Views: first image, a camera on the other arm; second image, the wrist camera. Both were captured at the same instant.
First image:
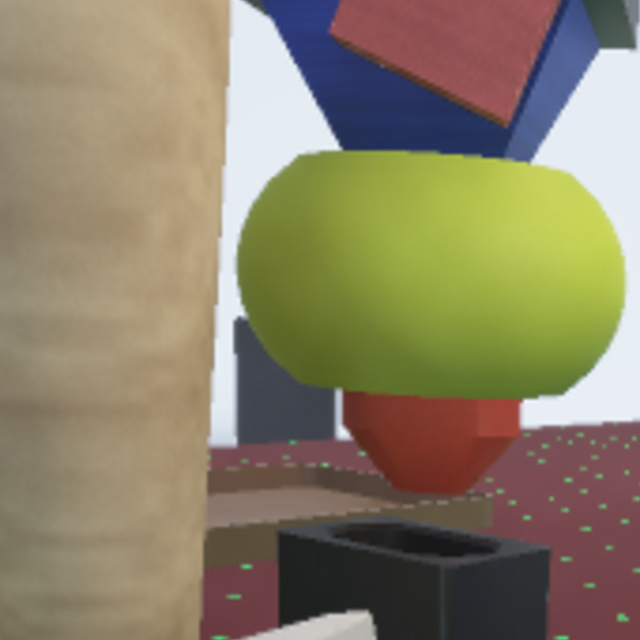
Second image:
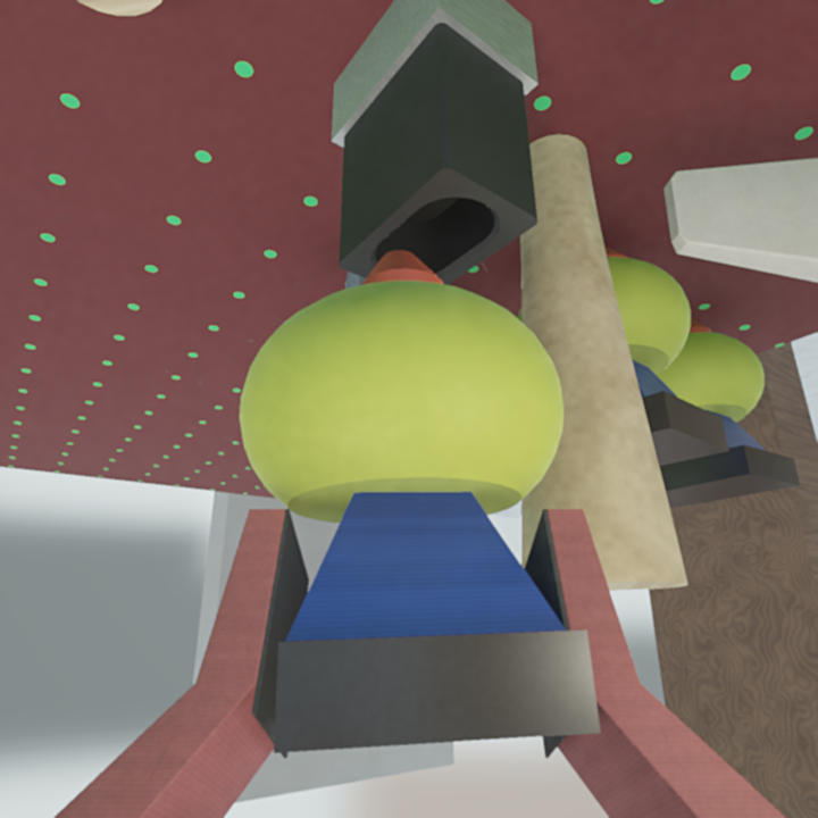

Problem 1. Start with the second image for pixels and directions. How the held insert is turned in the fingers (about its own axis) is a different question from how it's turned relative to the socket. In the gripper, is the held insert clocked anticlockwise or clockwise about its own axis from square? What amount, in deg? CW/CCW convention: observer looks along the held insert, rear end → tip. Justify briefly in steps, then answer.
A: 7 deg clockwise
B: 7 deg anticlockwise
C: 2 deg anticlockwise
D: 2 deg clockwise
Across its tip, its midline runs from x=380, y=267 to x=414, y=269
Square in the fingers, that would run from x=380, y=268 to x=414, y=267
So it's rolled about 7° clockwise
=> A
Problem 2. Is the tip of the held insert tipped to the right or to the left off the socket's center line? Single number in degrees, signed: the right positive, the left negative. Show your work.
Tip at x=397, y=268
50 mm back along its center line: x=405, y=521
If it were straight, that would be at x=398, y=522
The difference has a component of 7.3 px to the right
At about 5.95 px/mm, that's 7.3 / 5.95 = 1.2 mm
Its rear end leans asin(1.2 / 50) = 1° that way, so its tip points to the left
=> -1
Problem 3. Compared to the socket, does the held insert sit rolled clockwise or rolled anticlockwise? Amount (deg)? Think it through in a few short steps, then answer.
Across its tip, its midline runs from x=380, y=267 to x=414, y=269
Matched to the socket, that would run from x=383, y=262 to x=410, y=273
So it's rolled about 30° anticlockwise
=> 30 deg anticlockwise
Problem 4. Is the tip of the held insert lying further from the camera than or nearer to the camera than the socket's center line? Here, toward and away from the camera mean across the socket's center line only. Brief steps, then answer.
The second image: tip at x=397, y=268, socket at x=432, y=245
The first image: tip at x=430, y=490, socket at x=413, y=538
Let g be the gap along the axis, d the offset away from the second image's camera, and s the offset to the right in the second image
s ≈ -7.2 mm
In the second image it looks 4.1 mm out along the axis: 0.81 g + 0.59 d + 0.02 s = 4.1
In the first image it looks 2.5 mm across the axis (right is positive): -1.0 d - 0.1 s = 2.5
Solving: g = 6.5 mm, d = -1.8 mm
=> Nearer
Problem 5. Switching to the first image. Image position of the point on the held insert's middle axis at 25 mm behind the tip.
x=433, y=326
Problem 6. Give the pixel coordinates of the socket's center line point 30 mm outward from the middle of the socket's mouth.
x=416, y=337
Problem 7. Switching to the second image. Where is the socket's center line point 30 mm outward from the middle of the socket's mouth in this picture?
x=436, y=379
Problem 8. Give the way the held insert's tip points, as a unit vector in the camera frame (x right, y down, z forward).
[-0.03, -0.94, 0.35]
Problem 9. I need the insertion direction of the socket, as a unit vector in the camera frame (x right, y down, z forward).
[-0.01, -0.94, 0.35]
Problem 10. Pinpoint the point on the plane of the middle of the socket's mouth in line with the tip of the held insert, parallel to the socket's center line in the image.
x=397, y=240
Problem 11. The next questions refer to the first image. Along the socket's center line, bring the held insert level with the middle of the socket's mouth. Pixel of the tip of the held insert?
x=429, y=531
